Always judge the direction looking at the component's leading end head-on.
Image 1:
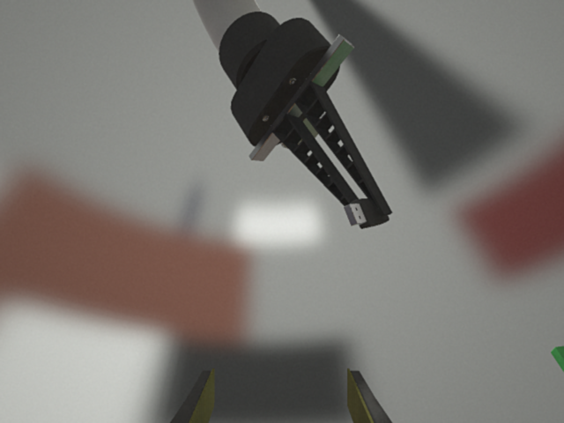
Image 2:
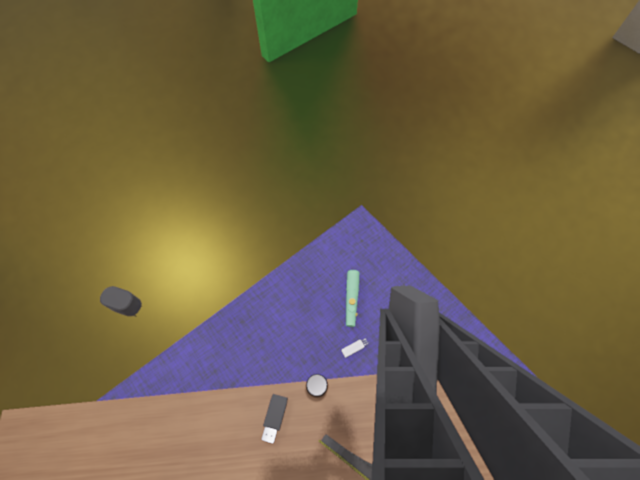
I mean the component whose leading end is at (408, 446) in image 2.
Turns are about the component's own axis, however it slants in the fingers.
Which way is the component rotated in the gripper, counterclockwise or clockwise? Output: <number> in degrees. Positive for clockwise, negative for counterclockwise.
14.2
